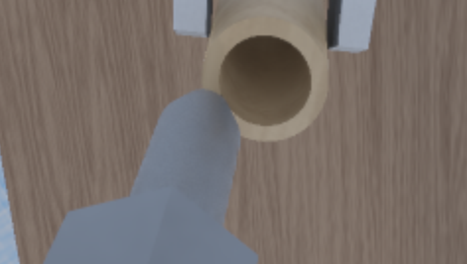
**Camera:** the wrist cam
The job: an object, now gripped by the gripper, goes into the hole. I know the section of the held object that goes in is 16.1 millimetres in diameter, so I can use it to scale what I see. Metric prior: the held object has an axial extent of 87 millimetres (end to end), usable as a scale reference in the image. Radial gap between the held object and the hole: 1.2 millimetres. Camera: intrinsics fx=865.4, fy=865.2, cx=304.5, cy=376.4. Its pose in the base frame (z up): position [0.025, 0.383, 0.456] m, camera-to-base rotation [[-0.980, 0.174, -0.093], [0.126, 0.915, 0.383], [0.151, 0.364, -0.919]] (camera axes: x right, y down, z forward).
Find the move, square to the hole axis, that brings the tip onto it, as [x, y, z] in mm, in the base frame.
[-12.3, -3.6, 3.6]

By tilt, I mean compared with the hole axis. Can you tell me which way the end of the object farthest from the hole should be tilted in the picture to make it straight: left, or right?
Right

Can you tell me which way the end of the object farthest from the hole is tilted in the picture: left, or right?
Left

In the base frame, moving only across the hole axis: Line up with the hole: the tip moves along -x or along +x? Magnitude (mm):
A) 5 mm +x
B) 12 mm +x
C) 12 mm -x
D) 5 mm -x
C

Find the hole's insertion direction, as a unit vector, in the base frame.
[-0.18, -0.30, -0.94]

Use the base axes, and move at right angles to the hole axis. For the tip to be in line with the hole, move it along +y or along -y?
-y

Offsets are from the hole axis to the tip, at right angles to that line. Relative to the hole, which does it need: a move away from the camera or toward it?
toward

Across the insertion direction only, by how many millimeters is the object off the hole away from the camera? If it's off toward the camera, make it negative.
+8 mm

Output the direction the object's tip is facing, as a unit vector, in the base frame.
[-0.22, -0.31, -0.93]

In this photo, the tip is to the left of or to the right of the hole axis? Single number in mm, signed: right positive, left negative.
-11

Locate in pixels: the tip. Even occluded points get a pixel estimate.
(205, 114)

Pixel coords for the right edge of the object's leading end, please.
(230, 119)

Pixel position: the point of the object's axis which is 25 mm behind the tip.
(187, 174)

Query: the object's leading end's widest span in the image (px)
53

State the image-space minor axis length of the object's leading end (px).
48

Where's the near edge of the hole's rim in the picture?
(273, 36)

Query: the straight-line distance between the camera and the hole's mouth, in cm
18.2 cm

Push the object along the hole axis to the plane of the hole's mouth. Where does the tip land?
(206, 108)

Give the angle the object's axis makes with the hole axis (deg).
2
